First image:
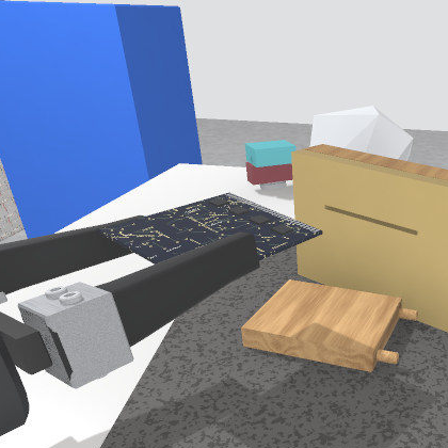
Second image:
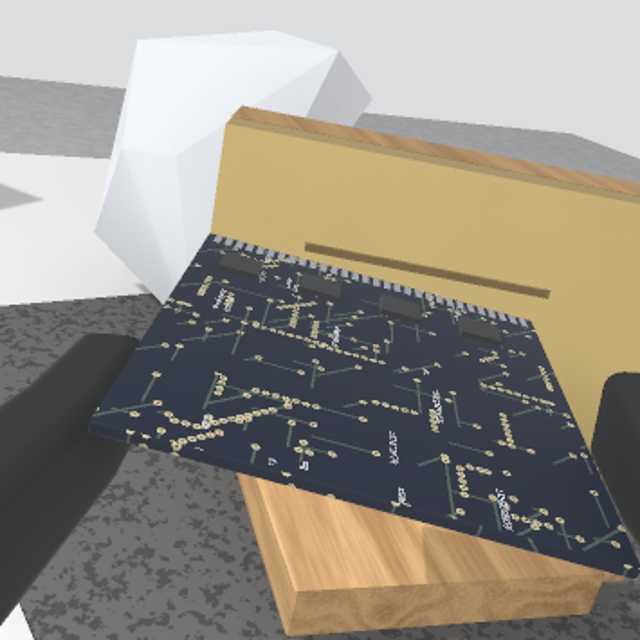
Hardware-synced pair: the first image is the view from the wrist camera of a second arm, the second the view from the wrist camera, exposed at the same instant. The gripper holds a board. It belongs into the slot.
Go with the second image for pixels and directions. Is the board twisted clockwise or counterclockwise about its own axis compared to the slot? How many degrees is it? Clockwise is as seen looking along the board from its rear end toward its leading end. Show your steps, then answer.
Across its leading end, its midline runs from [214, 237] to [523, 322]
Matched to the slot, that would run from [212, 249] to [527, 311]
So it's rolled about 4° clockwise
Final answer: clockwise, 4°
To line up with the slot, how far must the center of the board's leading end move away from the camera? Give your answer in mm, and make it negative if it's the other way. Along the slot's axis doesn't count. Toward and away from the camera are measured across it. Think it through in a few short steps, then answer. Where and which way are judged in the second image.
The second image: leading end at [369, 280], slot at [426, 270]
The first image: leading end at [273, 212], slot at [368, 219]
Let g be the gap along the axis, d the offset away from the second image's camera, and s the offset to the right in the second image
s ≈ -12.3 mm
In the second image it looks 0.0 mm out along the axis: 0.35 g + 0.93 d + 0.08 s = 0.0
In the first image it looks 39.9 mm out along the axis: 0.66 g + 0.18 d - 0.73 s = 39.9
Solving: g = 51.9 mm, d = -18.5 mm
Final answer: 18.5
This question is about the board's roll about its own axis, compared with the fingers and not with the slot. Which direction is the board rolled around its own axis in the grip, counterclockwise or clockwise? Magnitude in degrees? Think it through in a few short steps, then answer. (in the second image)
Across its leading end, its midline runs from [214, 237] to [523, 322]
Square in the fingers, that would run from [211, 269] to [532, 291]
So it's rolled about 12° clockwise
Final answer: clockwise, 12°
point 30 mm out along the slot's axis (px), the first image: [332, 235]
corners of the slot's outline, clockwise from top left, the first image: [324, 204], [417, 230], [416, 235], [324, 208]
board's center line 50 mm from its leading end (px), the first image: [183, 243]
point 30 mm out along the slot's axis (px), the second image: [435, 317]
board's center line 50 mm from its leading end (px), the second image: [366, 417]
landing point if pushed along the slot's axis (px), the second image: [371, 205]
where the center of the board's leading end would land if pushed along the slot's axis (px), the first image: [343, 187]
